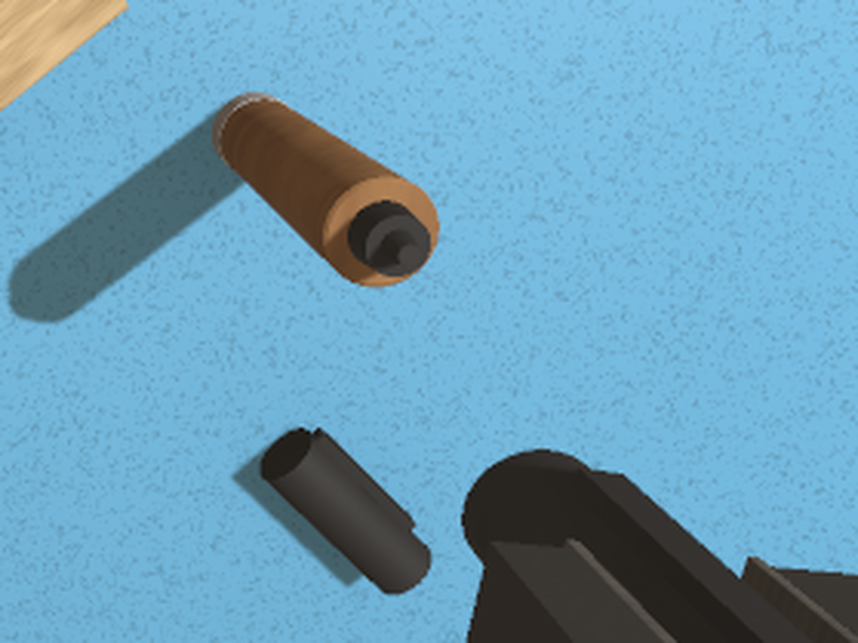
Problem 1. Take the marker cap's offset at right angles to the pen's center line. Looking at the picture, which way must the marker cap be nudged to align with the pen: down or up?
Up

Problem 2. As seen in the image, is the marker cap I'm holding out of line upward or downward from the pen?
downward
